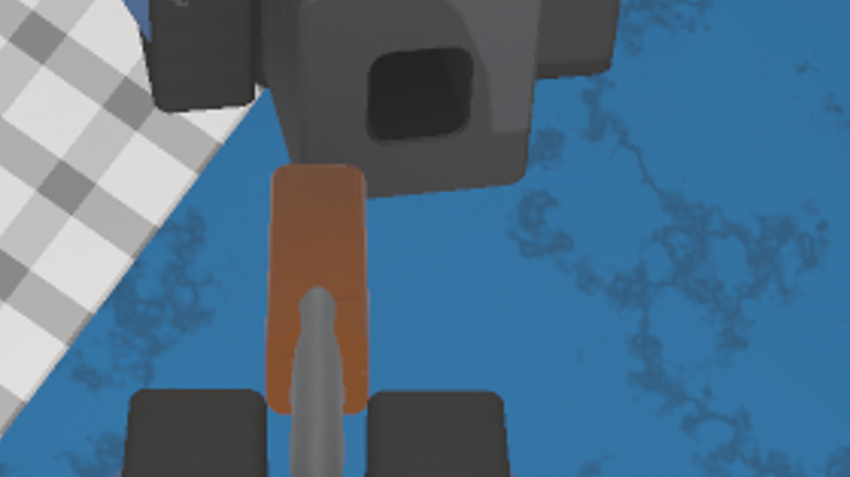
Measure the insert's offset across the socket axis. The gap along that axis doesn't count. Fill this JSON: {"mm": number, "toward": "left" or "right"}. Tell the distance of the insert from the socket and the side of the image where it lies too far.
{"mm": 9.1, "toward": "left"}
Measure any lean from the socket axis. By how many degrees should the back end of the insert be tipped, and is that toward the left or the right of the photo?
9°, toward the right.
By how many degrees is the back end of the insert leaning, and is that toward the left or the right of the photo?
9°, toward the left.
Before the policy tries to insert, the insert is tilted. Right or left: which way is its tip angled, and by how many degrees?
Right, 9 degrees
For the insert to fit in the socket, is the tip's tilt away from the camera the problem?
Yes
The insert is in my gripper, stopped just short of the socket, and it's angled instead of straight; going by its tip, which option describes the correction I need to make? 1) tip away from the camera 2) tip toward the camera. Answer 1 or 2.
2
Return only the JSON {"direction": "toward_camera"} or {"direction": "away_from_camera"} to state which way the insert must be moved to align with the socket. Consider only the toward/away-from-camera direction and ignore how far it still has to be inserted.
{"direction": "toward_camera"}
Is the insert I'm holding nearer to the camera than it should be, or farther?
It's farther than it should be.
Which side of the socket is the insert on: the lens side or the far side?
the far side
